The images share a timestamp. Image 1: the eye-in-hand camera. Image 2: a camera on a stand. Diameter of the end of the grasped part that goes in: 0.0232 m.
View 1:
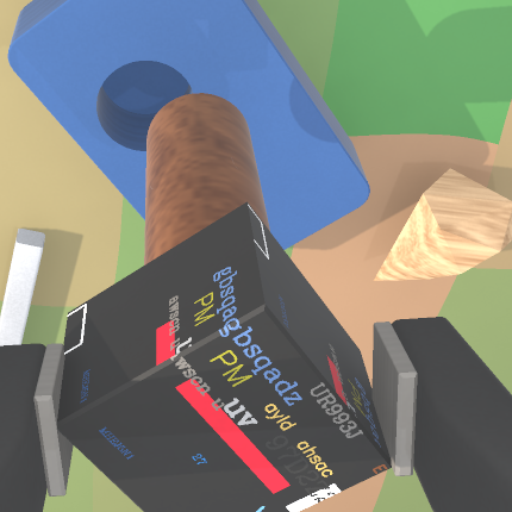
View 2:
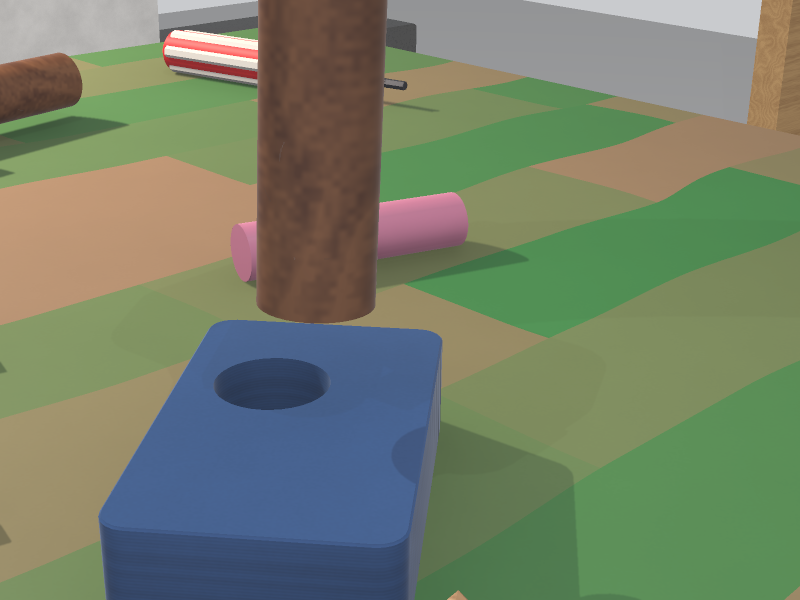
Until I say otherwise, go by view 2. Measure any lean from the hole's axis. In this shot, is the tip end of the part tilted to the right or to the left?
It's tilted to the left.
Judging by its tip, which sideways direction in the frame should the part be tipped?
Right
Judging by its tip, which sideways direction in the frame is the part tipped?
Left
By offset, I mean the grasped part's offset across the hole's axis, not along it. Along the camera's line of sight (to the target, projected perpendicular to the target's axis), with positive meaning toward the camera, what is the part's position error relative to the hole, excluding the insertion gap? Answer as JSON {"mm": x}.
{"mm": 7.5}
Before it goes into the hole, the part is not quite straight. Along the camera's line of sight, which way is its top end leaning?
Away from the camera
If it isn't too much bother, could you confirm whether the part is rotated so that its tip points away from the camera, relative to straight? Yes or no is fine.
No
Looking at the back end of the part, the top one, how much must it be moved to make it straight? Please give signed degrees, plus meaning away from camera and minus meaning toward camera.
-3.0°
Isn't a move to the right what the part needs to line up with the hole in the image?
No
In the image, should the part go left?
Yes
